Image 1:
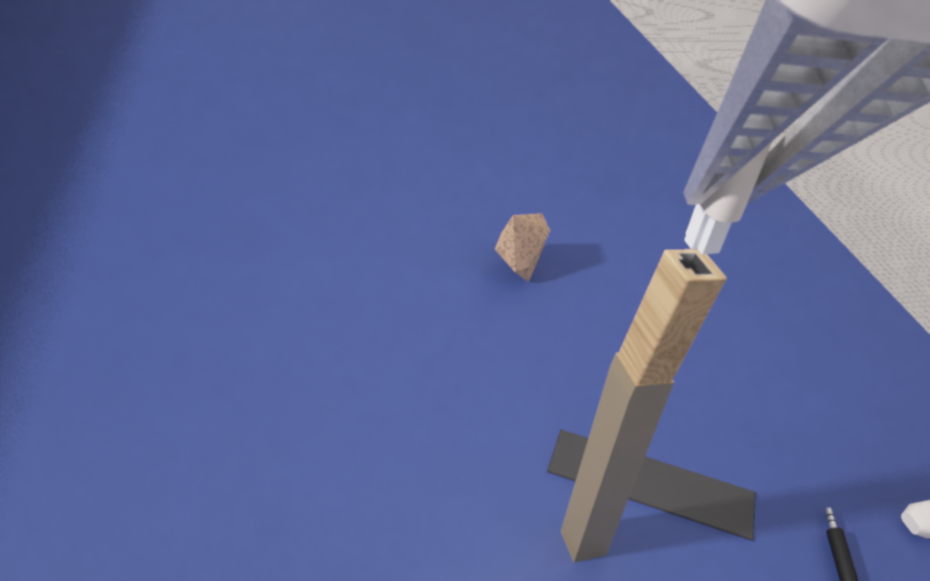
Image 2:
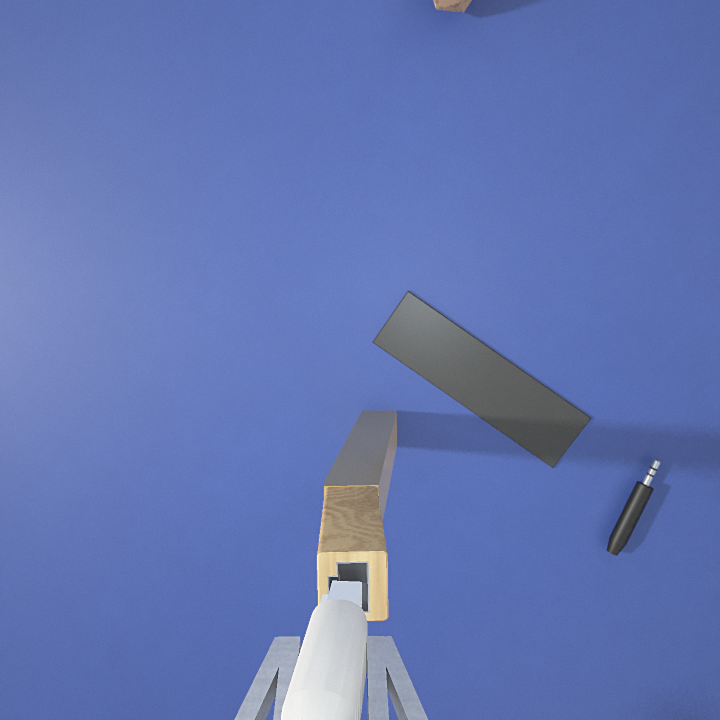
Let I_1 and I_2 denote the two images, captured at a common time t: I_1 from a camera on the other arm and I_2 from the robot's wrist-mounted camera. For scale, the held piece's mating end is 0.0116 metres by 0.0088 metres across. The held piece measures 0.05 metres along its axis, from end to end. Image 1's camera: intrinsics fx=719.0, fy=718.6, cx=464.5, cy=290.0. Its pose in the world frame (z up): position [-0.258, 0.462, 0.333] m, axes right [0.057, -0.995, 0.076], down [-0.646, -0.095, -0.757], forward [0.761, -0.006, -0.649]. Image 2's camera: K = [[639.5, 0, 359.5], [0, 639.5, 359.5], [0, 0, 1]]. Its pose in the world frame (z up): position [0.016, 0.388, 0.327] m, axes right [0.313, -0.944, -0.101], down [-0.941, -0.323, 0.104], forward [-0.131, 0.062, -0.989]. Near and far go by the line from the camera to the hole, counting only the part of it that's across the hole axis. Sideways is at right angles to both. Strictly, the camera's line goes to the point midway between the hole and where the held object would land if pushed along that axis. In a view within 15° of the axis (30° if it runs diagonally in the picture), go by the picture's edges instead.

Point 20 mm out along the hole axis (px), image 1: x=718, y=216
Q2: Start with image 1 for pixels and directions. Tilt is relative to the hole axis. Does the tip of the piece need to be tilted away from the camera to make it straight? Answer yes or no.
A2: no
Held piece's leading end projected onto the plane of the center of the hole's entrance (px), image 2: x=347, y=587
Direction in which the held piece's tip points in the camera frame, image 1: [-0.09, 0.76, 0.65]
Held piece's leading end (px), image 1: x=702, y=243
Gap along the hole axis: 9 mm
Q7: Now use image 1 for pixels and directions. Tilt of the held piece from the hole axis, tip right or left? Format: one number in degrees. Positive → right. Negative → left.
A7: 4
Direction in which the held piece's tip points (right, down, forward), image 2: [0.08, -0.11, 0.99]
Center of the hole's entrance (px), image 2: x=352, y=587
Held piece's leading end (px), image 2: x=347, y=605
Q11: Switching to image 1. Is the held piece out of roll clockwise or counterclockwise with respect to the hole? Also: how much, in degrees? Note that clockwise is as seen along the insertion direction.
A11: 1° clockwise
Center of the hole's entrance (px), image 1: x=695, y=263
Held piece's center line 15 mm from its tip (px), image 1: x=716, y=207
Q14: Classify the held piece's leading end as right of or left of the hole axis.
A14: Left
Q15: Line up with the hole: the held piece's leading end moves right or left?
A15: Right
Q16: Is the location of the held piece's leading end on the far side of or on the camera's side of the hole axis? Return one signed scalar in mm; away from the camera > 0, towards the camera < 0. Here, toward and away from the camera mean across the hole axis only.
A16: -1
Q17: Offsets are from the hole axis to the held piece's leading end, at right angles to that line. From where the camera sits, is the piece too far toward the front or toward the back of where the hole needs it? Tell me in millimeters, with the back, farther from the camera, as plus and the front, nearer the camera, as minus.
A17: -1 mm
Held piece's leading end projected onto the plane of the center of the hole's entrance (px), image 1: x=692, y=263
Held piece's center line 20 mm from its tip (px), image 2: x=336, y=656
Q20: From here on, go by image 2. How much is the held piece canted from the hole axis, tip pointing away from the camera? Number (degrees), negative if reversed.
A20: 0
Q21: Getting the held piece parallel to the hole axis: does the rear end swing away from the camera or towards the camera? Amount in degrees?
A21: 0°
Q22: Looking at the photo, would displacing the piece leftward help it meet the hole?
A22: No
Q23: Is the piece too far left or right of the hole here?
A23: left
